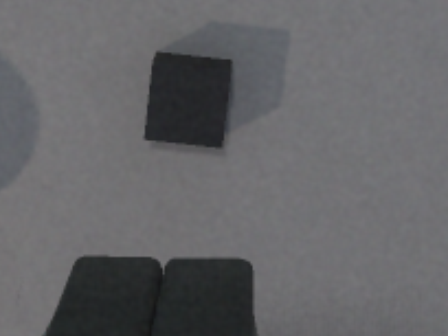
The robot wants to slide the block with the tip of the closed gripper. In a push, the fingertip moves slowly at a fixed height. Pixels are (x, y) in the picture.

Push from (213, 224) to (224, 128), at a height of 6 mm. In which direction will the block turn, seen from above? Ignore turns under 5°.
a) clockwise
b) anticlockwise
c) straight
b
